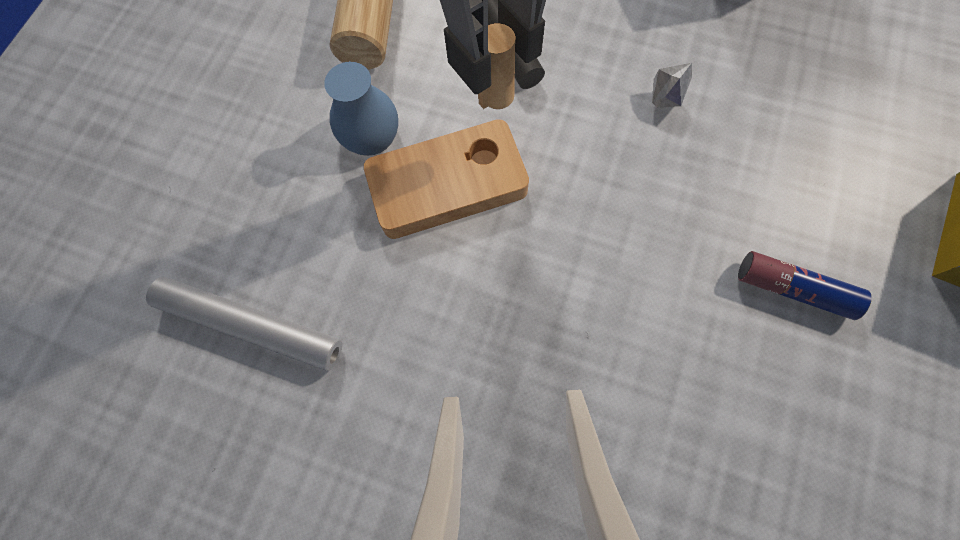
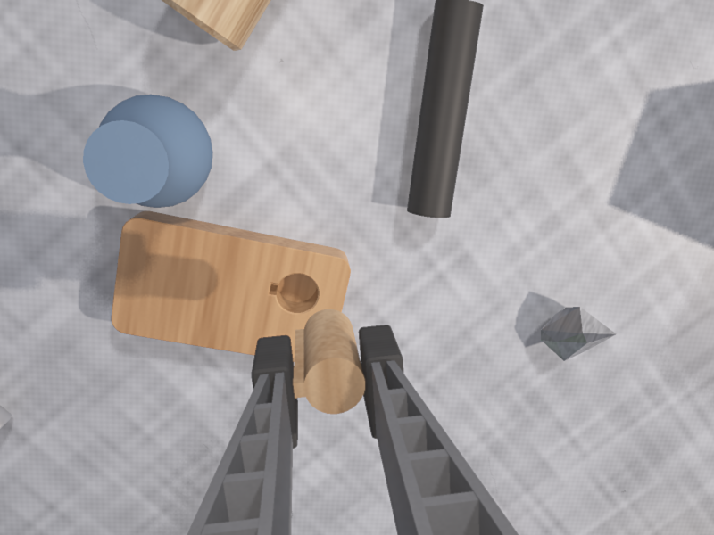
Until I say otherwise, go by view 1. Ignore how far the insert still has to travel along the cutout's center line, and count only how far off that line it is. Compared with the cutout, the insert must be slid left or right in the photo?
Left
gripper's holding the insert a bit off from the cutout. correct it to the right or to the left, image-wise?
to the left
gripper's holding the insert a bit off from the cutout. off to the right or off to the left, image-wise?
to the right
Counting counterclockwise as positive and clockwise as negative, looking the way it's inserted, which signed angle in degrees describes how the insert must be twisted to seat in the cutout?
-17°
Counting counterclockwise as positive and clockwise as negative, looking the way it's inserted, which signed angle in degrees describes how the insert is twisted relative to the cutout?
17°
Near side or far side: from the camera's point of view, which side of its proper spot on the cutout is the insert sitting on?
Far side
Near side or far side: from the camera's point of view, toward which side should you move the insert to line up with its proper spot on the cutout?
Near side
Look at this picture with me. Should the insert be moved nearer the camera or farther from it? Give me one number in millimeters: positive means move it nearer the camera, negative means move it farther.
+5.2 mm
